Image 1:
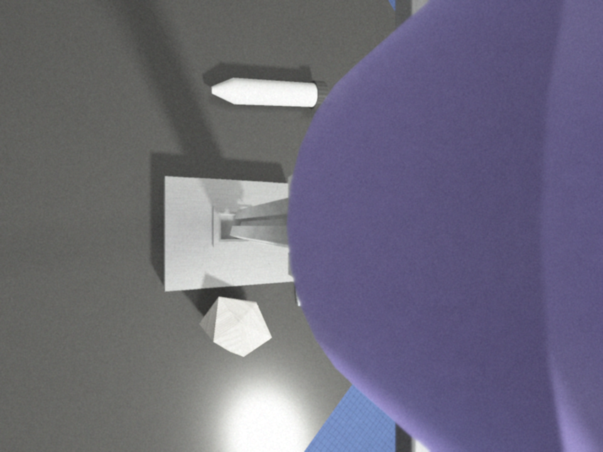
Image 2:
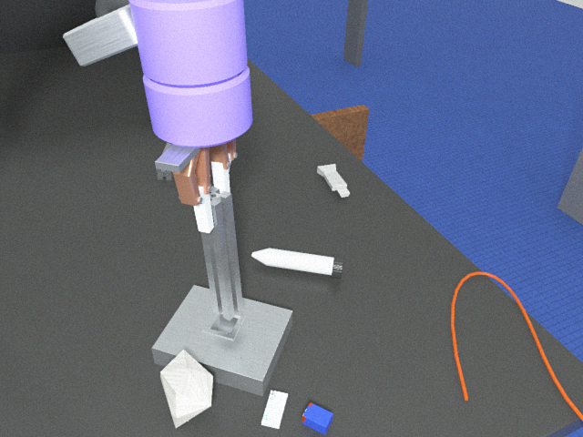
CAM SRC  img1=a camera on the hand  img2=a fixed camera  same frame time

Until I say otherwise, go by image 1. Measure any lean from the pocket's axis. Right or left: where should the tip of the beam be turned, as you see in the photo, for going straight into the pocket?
left
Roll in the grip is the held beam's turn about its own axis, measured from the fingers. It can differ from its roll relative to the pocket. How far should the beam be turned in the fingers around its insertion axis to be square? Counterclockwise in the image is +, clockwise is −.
17°
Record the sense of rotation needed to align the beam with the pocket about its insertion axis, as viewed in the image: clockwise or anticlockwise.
anticlockwise
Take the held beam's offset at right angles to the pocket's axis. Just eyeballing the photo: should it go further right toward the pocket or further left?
It should go further left.
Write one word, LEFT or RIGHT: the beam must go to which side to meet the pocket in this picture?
LEFT
